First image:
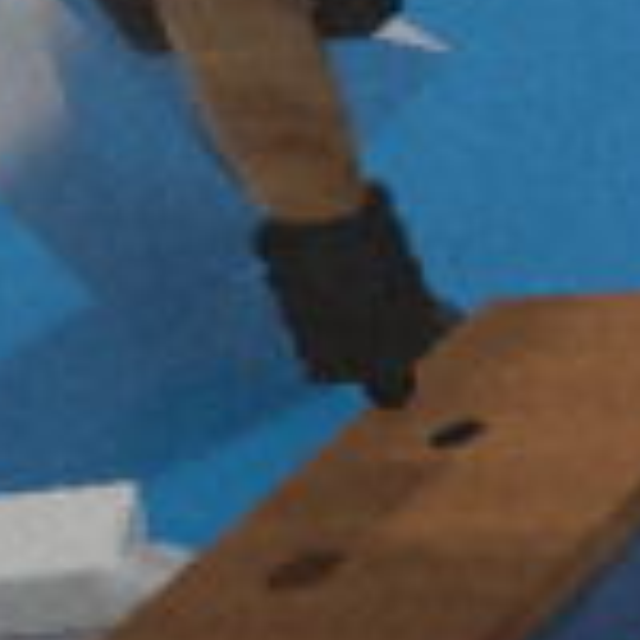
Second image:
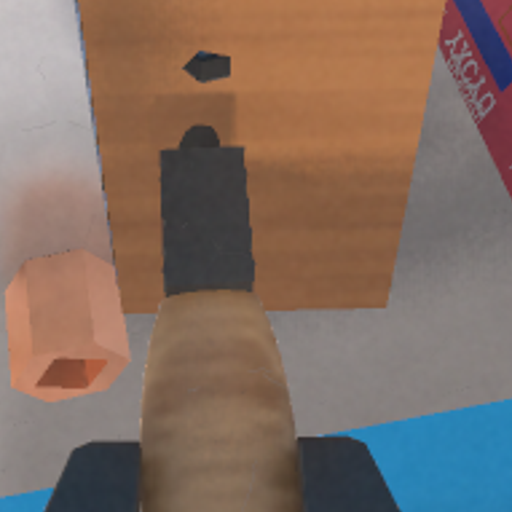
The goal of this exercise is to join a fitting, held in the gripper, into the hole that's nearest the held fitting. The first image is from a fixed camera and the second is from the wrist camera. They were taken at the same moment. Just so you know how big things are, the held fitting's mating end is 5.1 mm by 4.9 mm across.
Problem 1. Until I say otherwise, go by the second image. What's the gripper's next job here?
Tilt the fitting's tail end 2 degrees to the left and 6 degrees nearer to the camera, pivoting on its tip. Shift the fitting 1.2 mm to the right and 4.7 mm nearer to the camera. Then guide it straight in.
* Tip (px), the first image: (396, 400)
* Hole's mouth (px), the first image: (455, 434)
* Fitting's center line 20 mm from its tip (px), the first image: (319, 214)
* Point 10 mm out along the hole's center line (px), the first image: (420, 337)
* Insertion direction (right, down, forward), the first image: [0.29, 0.85, 0.45]
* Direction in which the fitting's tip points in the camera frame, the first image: [0.31, 0.79, 0.54]
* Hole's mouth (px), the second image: (208, 67)
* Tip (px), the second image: (200, 131)
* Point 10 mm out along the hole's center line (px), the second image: (209, 134)
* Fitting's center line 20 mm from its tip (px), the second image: (209, 292)
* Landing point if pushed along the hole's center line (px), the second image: (199, 91)
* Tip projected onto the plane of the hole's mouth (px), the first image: (418, 459)
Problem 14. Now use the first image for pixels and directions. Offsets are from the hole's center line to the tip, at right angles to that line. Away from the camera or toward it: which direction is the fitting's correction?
Away from the camera.
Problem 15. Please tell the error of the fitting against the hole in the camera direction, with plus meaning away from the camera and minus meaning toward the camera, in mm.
-2.7 mm
